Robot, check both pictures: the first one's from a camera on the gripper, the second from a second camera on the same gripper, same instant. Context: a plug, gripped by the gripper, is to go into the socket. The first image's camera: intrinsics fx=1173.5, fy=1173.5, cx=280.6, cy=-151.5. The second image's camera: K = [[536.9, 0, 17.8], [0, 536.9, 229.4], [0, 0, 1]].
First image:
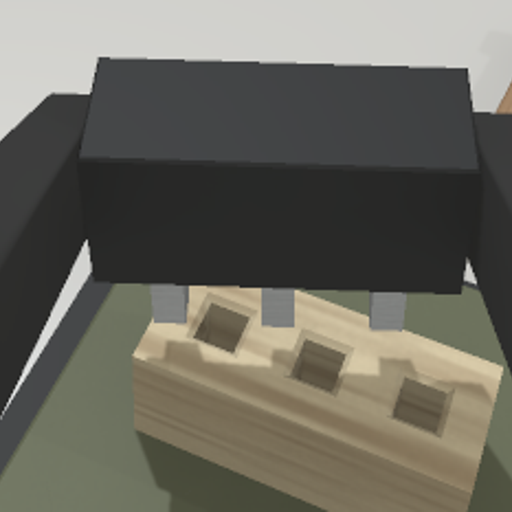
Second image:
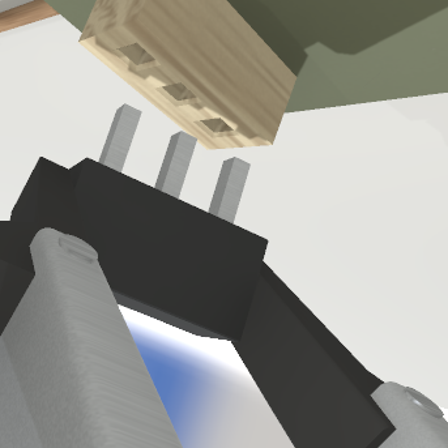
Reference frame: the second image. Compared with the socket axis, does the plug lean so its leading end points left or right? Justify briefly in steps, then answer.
Leading end at (184, 137)
30 mm back along its center line: (136, 285)
If it were straight, that would be at (127, 282)
The difference has a component of 9.3 px right
At about 5.71 px/mm, that's 9.3 / 5.71 = 1.6 mm
Its tail end leans asin(1.6 / 30) = 3° that way, so its leading end points left
So: left

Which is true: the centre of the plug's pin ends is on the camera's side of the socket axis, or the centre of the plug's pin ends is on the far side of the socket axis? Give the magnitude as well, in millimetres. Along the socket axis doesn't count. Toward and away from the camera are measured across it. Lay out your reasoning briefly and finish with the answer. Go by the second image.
The second image: leading end at (184, 137), socket at (178, 95)
The first image: leading end at (278, 312), socket at (318, 361)
Let g be the gap along the axis, d the offset away from the second image's camera, and s the offset to the right in the second image
s ≈ 3.9 mm
In the second image it looks 6.9 mm out along the axis: 0.88 g + 0.47 d - 0.01 s = 6.9
In the first image it looks -5.2 mm across the axis (right is positive): -0.47 d - 0.88 s = -5.2
Solving: g = 5.9 mm, d = 3.8 mm
So: far side, 3.8 mm

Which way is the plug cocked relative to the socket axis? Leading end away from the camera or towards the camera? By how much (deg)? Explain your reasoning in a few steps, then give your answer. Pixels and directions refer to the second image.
Leading end at (184, 137)
30 mm back along its center line: (136, 285)
If it were straight, that would be at (127, 282)
The difference has a component of 0.3 px towards the camera
At about 0.86 px/mm, that's 0.3 / 0.86 = 0.3 mm
Its tail end leans asin(0.3 / 30) = 1° that way, so its leading end points away from the camera
So: away, 1°

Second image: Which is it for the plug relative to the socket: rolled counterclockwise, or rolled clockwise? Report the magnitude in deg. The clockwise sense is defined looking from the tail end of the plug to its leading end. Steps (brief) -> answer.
Across its leading end, its midline runs from (120, 106) to (244, 166)
Matched to the socket, that would run from (135, 99) to (226, 169)
So it's rolled about 19° counterclockwise
So: counterclockwise, 19°
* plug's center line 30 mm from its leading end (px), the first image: (279, 134)
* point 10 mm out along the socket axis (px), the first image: (325, 308)
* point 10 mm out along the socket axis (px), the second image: (159, 142)
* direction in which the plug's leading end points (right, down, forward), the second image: [0.35, -0.92, 0.19]
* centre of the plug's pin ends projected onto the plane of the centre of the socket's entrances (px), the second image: (194, 110)
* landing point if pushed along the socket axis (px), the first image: (275, 342)
